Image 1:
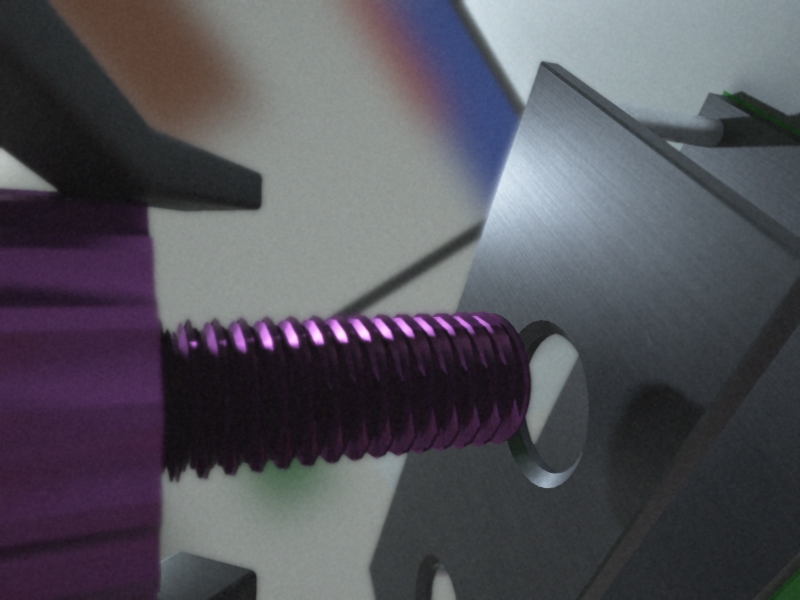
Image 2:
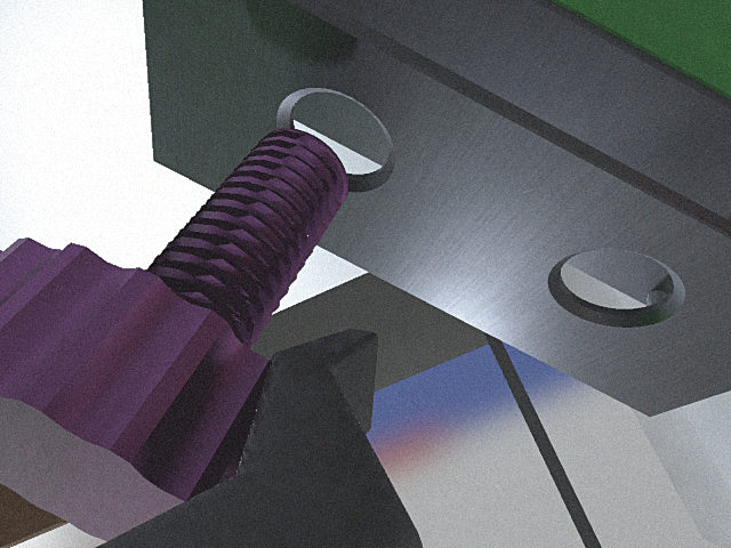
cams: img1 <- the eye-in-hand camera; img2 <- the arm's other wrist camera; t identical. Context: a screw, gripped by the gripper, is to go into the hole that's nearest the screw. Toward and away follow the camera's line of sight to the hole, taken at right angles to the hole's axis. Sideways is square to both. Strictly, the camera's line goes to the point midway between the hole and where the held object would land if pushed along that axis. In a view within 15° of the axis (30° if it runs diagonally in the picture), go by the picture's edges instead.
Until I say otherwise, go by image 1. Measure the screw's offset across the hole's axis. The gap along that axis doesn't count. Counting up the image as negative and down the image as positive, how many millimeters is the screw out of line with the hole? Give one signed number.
-3.9 mm
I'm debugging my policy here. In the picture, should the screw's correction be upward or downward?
Downward
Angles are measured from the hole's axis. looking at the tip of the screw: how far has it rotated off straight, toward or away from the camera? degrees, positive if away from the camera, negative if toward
+7°
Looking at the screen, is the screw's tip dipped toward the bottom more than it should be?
No
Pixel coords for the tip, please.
(494, 376)
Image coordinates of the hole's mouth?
(539, 402)
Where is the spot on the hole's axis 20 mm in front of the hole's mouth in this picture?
(417, 402)
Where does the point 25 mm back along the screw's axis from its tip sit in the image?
(338, 388)
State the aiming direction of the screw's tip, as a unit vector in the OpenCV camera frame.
[0.90, -0.01, 0.43]
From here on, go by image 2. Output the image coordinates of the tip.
(302, 171)
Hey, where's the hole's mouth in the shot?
(334, 144)
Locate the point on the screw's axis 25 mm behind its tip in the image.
(238, 256)
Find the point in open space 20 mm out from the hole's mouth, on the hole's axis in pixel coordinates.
(290, 216)
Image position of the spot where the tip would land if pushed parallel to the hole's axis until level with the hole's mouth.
(319, 146)
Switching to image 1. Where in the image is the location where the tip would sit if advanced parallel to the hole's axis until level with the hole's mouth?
(539, 377)
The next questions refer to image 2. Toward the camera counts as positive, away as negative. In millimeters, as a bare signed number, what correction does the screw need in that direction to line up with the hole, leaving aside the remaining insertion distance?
3.0
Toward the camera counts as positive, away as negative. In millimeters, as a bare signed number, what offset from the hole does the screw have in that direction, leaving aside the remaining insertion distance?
-3.0
